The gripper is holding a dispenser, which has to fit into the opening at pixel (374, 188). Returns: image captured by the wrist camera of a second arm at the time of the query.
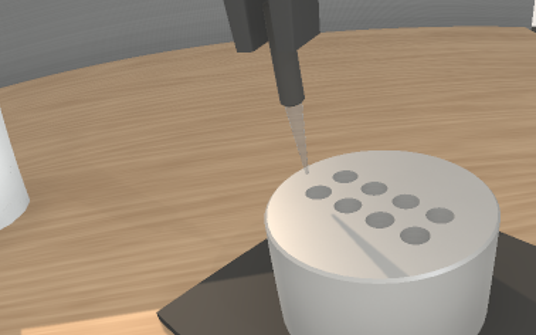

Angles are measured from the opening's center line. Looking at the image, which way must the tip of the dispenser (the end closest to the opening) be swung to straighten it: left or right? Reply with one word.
left

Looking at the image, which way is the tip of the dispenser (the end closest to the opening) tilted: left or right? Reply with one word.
right

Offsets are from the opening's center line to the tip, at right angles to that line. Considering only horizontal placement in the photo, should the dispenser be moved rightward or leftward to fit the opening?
It should be moved rightward.

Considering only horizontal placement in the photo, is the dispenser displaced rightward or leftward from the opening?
It's displaced leftward.

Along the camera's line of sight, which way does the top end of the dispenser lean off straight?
Toward the camera

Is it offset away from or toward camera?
Toward
